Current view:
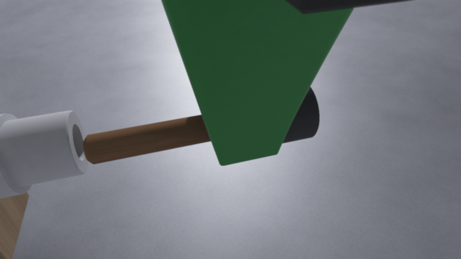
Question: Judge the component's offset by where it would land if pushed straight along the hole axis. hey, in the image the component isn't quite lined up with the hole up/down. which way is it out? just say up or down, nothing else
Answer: down
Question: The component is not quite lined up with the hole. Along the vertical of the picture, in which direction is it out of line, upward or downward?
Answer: Downward
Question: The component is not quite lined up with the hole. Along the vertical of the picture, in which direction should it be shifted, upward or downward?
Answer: Upward
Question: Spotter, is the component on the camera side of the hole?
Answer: Yes
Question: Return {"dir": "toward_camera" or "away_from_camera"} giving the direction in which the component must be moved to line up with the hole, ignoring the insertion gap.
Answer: {"dir": "away_from_camera"}
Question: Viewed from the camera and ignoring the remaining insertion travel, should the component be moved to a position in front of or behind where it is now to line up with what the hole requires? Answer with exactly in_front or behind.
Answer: behind
